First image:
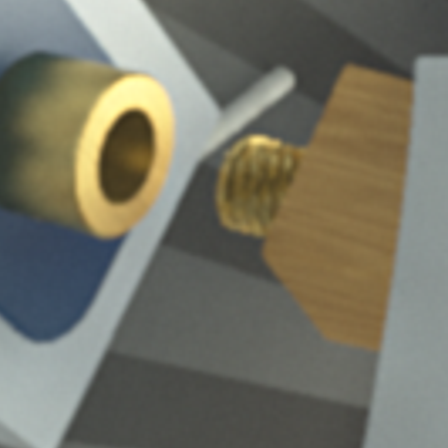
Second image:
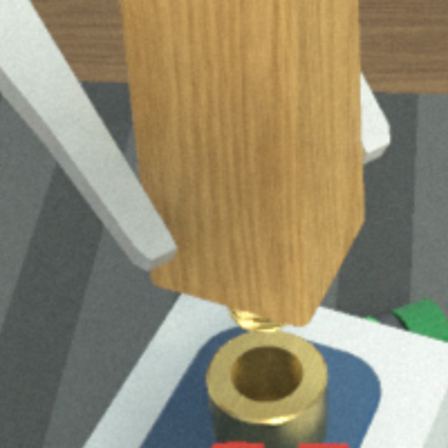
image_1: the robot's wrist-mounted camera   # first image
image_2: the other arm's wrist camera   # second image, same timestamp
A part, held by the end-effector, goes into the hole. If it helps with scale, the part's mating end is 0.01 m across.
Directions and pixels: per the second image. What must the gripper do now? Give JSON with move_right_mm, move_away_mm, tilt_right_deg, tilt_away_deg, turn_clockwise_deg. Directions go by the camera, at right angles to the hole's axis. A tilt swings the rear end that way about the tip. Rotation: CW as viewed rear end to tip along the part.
{"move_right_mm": -0.3, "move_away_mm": -0.2, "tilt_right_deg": 0, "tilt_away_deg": 1, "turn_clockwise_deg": 0}
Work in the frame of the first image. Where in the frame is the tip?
[240, 181]
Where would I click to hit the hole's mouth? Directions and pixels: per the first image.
[127, 156]
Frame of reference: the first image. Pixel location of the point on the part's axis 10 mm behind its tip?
[325, 202]
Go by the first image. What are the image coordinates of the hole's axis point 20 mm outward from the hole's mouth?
[289, 196]
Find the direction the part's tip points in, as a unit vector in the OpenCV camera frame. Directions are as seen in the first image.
[-0.91, -0.22, 0.34]
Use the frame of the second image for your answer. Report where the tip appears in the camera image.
[263, 307]
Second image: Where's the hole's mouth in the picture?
[266, 373]
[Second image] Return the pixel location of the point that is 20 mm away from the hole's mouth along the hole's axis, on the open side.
[259, 278]
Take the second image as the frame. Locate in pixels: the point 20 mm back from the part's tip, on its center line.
[256, 198]
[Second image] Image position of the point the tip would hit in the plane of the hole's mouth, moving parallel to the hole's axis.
[268, 372]
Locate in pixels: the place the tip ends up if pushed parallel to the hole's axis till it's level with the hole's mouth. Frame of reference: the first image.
[126, 153]
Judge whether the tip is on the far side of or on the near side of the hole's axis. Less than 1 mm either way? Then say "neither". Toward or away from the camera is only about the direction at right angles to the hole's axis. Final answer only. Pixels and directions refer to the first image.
neither
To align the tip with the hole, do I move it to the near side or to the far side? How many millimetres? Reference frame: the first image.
0 mm
